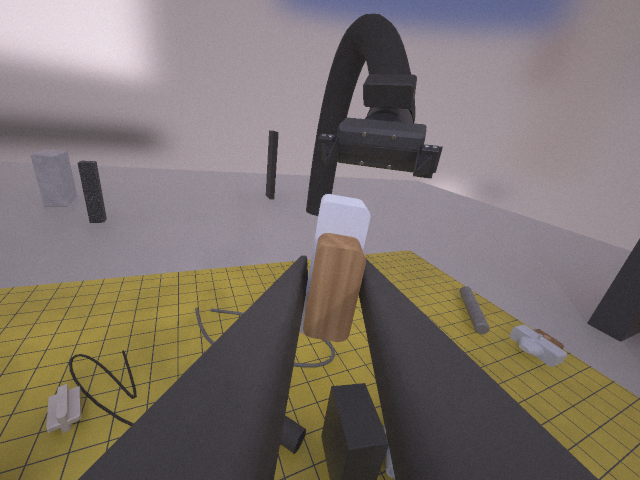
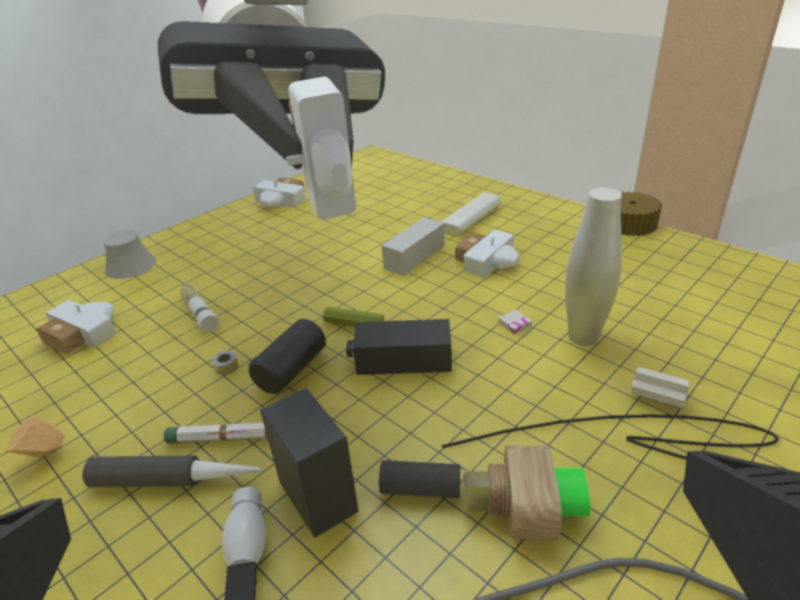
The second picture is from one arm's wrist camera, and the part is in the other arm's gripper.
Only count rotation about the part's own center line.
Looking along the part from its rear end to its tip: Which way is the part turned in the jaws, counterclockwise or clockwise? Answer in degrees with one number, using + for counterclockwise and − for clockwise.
-11
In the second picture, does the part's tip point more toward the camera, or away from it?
toward
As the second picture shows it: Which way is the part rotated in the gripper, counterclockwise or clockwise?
counterclockwise
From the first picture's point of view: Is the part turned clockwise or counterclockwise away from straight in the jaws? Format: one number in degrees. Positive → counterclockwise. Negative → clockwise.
-11
